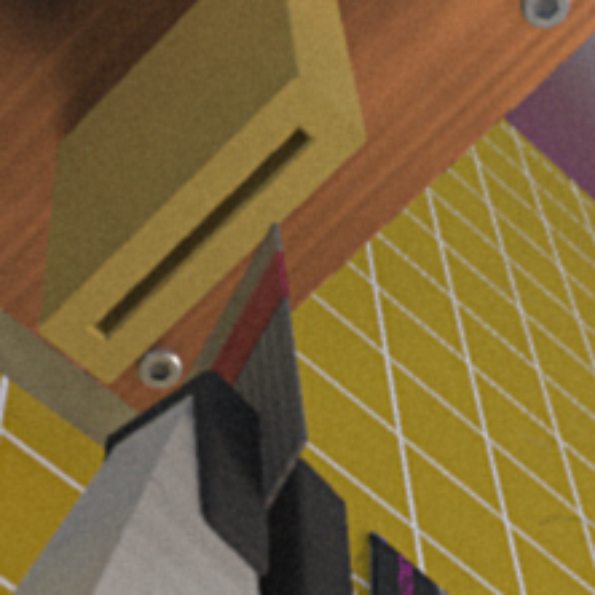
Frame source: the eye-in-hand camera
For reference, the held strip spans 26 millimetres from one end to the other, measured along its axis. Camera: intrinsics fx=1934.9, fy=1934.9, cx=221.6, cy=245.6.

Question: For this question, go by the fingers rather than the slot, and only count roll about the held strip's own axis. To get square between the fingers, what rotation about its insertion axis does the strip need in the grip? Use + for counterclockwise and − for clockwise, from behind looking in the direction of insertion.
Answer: -24.6°

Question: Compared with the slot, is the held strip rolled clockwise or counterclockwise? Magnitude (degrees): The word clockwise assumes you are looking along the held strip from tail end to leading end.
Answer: 16.7° counterclockwise

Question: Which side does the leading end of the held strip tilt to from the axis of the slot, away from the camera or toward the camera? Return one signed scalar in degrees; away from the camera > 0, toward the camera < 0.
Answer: 1.0

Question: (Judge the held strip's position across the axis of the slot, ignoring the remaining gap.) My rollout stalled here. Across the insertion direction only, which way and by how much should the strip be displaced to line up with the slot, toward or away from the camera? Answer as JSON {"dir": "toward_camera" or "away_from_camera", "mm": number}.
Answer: {"dir": "toward_camera", "mm": 3.6}
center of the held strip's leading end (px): (206, 346)
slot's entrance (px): (198, 237)
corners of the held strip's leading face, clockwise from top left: (270, 226), (276, 229), (147, 460), (141, 457)
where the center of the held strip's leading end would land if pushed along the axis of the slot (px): (204, 280)
